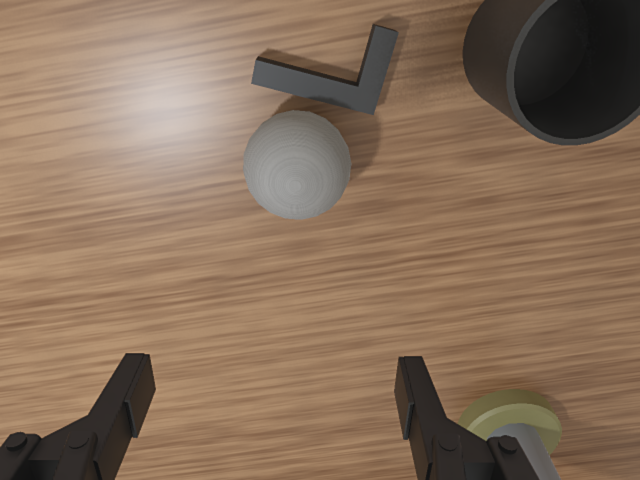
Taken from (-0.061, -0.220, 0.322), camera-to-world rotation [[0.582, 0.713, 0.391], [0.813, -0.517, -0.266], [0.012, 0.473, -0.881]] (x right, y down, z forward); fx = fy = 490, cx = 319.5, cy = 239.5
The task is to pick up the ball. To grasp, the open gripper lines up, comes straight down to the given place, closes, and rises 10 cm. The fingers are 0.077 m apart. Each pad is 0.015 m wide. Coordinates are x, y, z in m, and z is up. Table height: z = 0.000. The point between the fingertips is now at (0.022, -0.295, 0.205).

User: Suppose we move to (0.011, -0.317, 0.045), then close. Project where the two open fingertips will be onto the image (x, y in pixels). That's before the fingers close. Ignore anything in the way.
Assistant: (189, 189) and (316, 192)

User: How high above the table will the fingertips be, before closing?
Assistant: 0.045 m

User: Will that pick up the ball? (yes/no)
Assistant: no

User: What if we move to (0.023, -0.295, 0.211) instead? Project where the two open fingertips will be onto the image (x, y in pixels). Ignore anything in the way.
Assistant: (148, 386) and (399, 388)

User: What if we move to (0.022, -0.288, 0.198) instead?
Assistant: (174, 348) and (410, 350)

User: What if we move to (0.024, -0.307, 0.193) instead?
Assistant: (143, 366) and (365, 368)

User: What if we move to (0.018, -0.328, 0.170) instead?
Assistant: (112, 339) and (307, 341)

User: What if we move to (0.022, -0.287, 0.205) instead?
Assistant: (172, 359) and (418, 362)

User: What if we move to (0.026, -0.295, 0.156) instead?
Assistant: (194, 292) and (383, 294)

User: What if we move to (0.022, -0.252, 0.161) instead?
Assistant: (271, 236) and (478, 239)

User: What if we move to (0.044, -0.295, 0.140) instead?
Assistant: (229, 299) and (399, 301)
